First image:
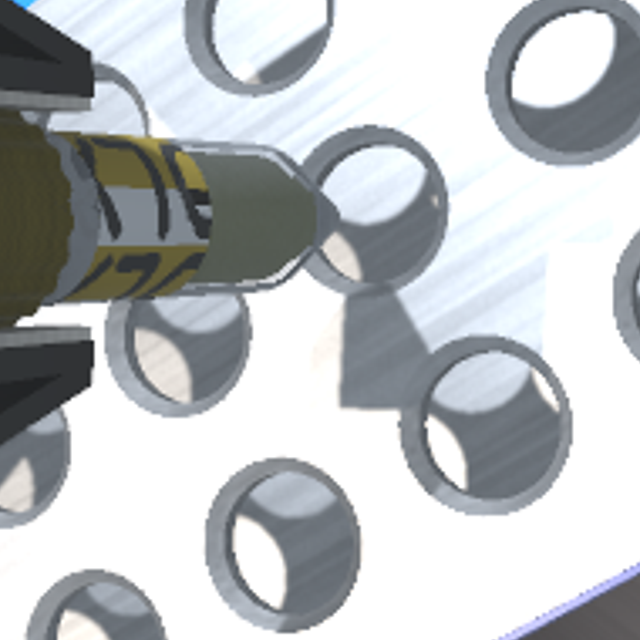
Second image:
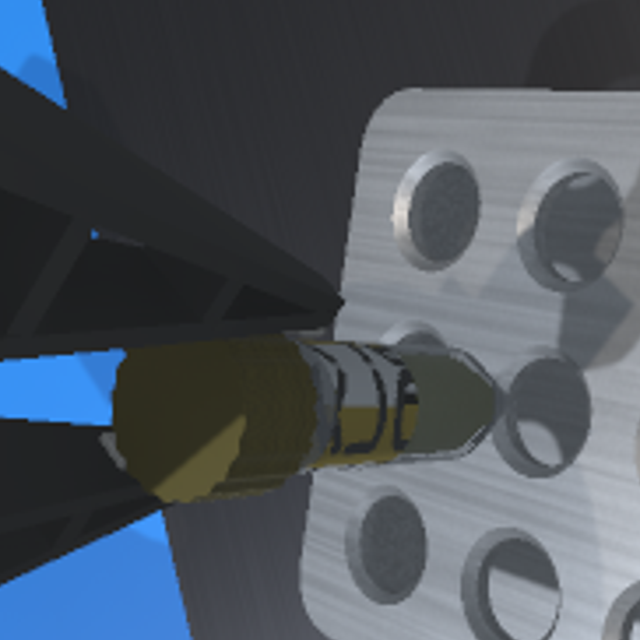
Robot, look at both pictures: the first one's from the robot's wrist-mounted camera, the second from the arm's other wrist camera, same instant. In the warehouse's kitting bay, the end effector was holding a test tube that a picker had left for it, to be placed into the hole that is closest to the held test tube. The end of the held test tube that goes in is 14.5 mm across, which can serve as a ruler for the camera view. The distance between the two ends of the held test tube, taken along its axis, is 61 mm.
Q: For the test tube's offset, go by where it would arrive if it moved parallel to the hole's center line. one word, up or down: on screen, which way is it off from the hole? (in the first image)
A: down
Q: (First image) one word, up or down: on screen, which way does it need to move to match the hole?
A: up
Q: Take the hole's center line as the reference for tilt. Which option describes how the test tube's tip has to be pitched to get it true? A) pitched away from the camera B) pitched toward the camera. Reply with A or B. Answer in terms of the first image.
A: A
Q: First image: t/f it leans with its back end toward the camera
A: false
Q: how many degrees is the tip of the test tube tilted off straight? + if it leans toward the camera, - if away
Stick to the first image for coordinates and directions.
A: +8°
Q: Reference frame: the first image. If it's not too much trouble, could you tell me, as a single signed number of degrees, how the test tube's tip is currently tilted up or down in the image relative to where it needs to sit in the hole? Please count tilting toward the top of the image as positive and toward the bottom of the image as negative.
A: +8°
